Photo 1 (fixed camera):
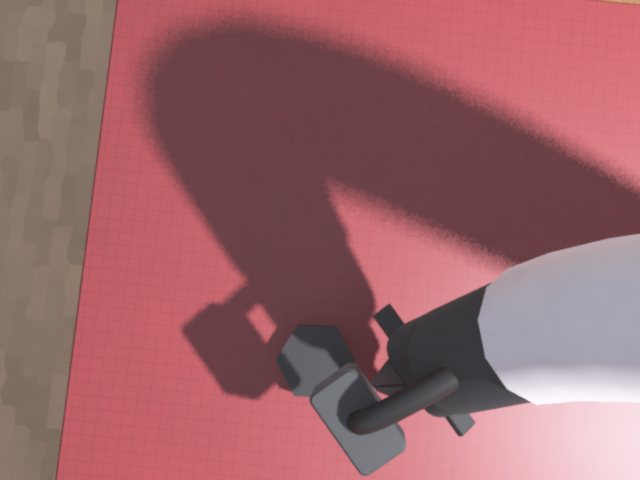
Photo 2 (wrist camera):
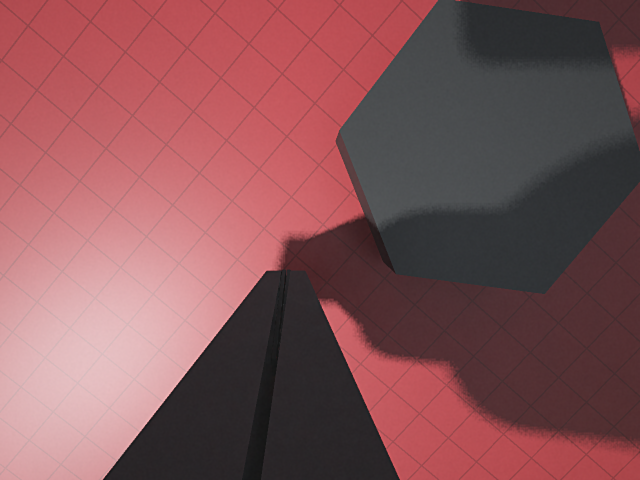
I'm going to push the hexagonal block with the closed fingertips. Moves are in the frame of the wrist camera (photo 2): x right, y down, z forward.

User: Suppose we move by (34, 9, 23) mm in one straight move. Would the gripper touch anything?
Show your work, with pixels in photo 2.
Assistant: Path of the gripper's tip: (286, 277) to (424, 304)
Height above the table: 9 mm to -12 mm
After 16 mm, a finger hits the table at (347, 295).
Answer: Yes

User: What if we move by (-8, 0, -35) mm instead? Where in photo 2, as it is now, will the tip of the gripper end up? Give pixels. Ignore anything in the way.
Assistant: (193, 304)

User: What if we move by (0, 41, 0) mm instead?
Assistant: (286, 476)

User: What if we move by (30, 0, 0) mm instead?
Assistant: (433, 275)

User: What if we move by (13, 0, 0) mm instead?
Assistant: (352, 277)
